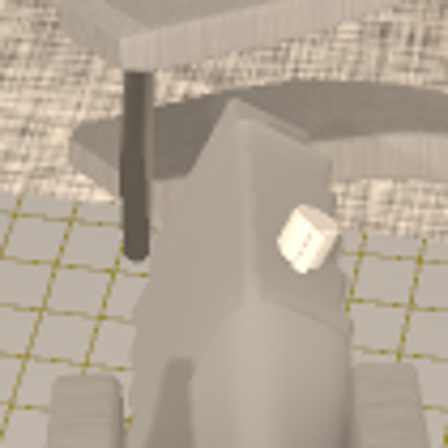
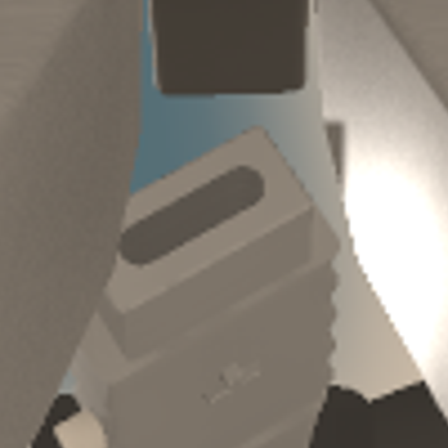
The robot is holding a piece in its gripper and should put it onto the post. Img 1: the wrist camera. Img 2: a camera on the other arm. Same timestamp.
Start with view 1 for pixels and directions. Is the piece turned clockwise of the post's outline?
Yes.
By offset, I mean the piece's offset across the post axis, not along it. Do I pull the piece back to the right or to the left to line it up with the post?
left
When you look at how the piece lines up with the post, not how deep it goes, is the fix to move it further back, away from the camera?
Yes
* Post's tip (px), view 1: (134, 206)
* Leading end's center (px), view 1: (228, 191)
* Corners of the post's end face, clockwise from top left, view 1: (117, 151), (144, 150), (150, 260), (124, 261)
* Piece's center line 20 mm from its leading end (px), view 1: (232, 299)
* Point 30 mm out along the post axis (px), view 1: (126, 372)
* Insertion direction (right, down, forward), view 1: [0.00, -0.51, 0.86]
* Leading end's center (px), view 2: (192, 215)
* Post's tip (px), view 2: (230, 79)
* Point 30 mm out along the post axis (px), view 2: (236, 247)
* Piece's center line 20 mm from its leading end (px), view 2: (200, 320)
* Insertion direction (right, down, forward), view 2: [-0.03, -0.49, -0.87]
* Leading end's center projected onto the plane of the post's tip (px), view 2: (190, 189)
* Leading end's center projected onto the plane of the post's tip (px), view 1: (227, 171)
